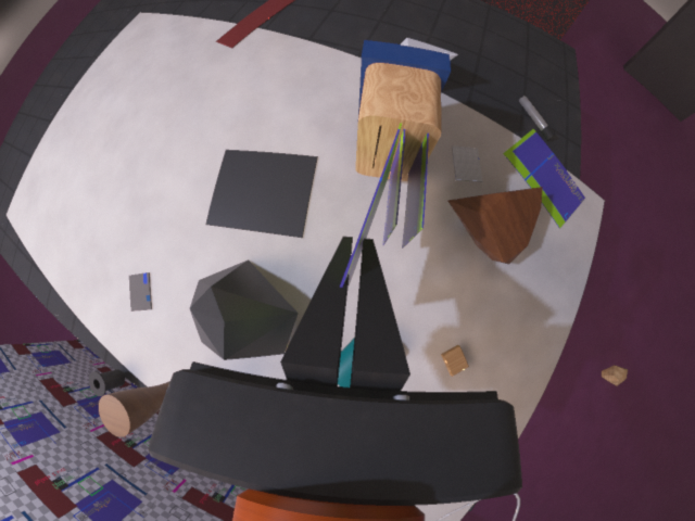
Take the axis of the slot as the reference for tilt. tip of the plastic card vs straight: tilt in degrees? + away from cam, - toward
+4°
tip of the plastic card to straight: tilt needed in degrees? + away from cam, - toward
-4°
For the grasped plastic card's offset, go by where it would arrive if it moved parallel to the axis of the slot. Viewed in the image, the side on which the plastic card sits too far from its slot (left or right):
Right
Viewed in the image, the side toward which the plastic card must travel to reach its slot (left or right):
Left
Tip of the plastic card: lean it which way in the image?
Left
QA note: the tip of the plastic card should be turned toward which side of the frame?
Left
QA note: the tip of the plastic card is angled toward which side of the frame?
Right
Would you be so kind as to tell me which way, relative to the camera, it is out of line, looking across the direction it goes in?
Toward the camera
